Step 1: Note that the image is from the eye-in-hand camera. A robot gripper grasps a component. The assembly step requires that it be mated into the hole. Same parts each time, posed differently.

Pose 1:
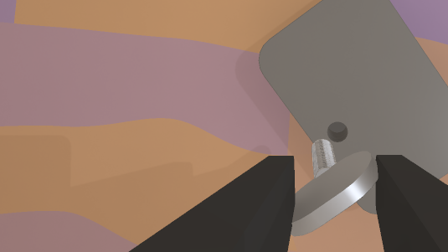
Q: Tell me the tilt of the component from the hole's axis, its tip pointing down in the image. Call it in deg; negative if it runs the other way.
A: -4.5
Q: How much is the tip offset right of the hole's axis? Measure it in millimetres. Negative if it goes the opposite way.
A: -5.8
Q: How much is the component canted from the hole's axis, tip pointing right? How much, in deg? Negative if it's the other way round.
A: -4.1
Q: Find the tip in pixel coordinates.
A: [322, 148]

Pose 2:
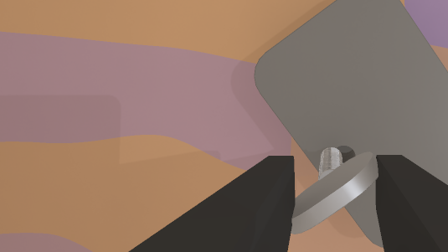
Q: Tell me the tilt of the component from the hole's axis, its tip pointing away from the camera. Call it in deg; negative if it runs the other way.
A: 2.3
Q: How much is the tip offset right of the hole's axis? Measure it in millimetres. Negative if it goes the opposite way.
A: -4.5
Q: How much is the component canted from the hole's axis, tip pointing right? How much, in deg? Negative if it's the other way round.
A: -1.7
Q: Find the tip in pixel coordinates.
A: [331, 157]

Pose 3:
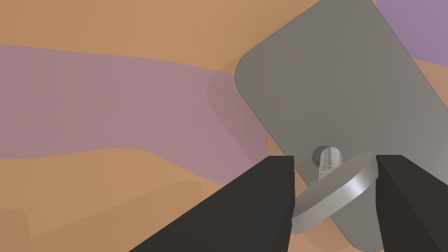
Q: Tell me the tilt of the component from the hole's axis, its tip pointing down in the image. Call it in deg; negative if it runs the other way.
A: -6.7
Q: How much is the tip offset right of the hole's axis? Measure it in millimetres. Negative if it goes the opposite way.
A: 2.7
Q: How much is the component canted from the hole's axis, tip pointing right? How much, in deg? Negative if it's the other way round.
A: 4.0
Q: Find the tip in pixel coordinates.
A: [331, 157]

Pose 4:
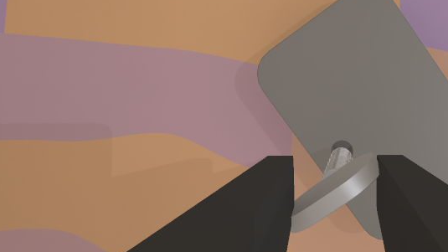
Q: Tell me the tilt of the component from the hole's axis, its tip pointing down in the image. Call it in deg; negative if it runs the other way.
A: 0.1
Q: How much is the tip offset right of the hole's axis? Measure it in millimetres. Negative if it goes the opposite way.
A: 0.0
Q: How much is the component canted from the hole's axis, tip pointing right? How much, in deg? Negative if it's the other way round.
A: 2.9
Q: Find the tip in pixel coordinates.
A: [341, 157]

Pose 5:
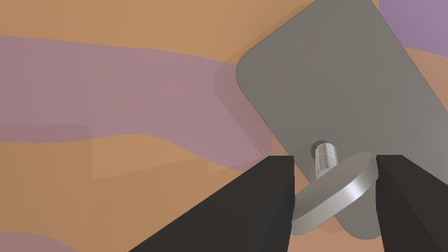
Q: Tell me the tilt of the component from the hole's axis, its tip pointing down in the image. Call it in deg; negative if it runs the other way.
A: -2.4
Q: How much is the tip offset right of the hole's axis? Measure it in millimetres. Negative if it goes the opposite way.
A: 1.9
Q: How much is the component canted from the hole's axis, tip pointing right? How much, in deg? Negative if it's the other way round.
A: -2.4
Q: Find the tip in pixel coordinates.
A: [326, 152]

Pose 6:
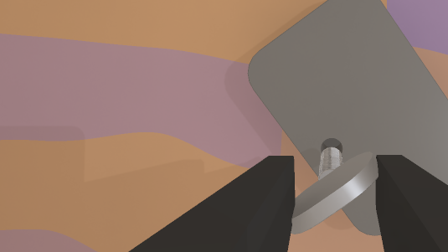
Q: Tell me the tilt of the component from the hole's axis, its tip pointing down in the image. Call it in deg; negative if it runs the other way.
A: 0.0
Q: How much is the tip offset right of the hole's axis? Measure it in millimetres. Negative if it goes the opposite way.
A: 0.0
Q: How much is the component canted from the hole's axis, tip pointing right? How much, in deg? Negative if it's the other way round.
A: 0.0
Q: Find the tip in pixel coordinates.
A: [331, 157]

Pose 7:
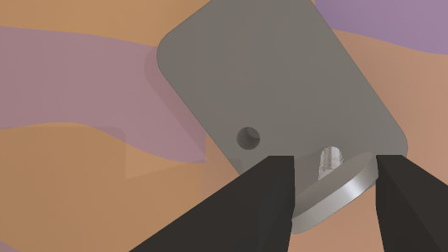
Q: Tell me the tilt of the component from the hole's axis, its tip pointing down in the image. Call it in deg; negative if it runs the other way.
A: -0.3
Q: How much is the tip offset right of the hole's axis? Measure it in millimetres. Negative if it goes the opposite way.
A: 30.9
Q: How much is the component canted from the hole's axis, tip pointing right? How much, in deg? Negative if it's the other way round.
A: 0.1
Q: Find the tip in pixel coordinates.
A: [331, 156]

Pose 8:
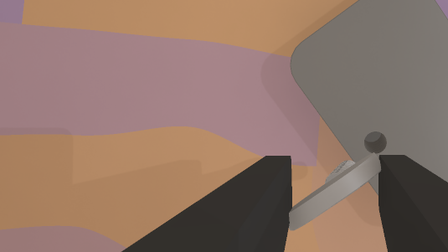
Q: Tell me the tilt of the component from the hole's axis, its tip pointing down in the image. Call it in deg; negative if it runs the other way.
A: 6.9
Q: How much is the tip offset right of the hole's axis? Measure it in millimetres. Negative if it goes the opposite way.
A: -10.5
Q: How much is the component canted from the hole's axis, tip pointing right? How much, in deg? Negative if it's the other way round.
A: 7.9
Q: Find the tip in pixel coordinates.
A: [348, 170]
